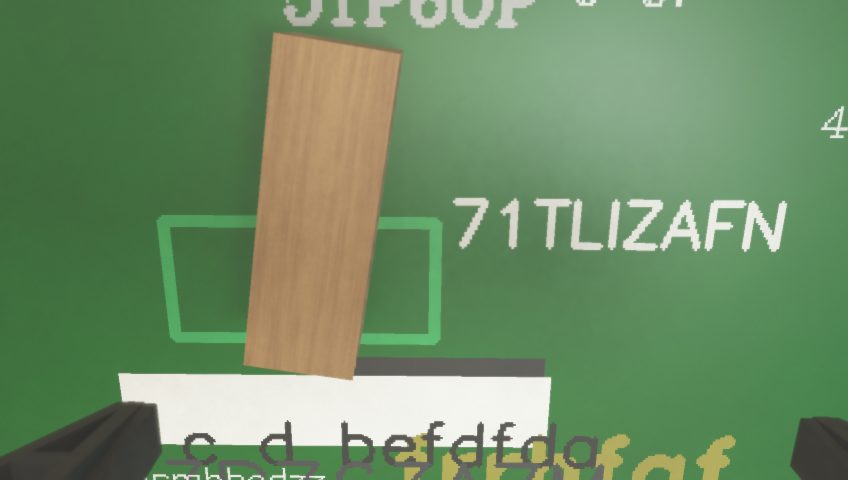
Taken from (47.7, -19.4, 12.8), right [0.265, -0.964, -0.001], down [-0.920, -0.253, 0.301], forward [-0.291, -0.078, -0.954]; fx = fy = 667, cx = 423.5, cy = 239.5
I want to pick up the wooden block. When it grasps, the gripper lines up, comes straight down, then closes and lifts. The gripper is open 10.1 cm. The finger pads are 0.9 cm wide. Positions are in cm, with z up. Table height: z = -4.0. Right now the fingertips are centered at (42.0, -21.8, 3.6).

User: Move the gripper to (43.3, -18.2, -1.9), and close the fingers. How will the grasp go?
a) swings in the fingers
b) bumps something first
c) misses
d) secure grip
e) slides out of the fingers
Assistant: d

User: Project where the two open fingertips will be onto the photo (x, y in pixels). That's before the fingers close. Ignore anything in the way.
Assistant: (98, 204) and (543, 215)

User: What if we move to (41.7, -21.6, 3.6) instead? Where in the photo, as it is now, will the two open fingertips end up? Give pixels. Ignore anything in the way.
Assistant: (146, 437) and (775, 451)
